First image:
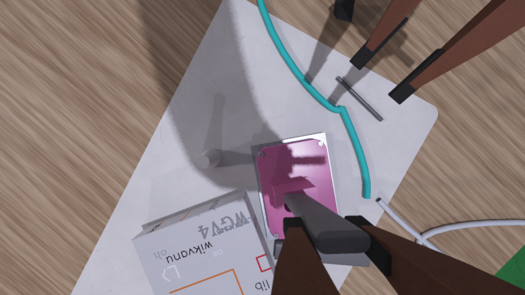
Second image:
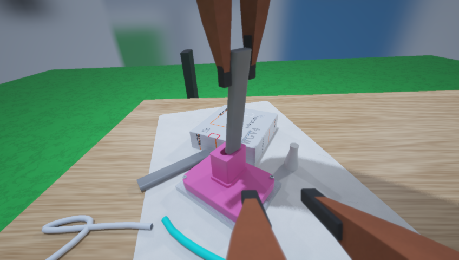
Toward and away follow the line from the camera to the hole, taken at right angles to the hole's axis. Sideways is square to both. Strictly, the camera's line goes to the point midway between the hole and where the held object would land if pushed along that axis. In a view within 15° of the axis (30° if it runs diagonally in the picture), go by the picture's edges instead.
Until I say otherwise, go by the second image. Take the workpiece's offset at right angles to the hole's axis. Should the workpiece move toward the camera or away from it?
away
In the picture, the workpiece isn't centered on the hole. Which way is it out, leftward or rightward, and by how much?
Rightward, 5 mm
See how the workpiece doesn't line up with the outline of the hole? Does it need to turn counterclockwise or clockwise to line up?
counterclockwise
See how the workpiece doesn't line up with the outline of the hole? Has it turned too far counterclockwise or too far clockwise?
clockwise
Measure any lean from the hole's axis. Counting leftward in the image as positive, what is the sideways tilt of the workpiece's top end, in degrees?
-5°
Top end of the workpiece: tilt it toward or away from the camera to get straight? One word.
away
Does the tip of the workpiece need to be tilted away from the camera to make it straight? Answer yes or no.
no
